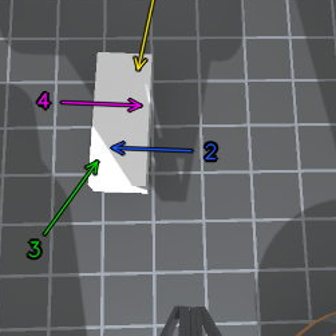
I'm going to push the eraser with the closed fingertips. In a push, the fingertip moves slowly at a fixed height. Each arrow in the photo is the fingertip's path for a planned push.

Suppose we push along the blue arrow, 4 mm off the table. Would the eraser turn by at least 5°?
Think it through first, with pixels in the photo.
The push goes from (191, 150) to (112, 147).
In the photo, it goes mostly left.
The center of mass is at (122, 123).
The push's line passes below the center of mass.
Pushing left, below the center of mass, turns it clockwise.
Answer: Yes
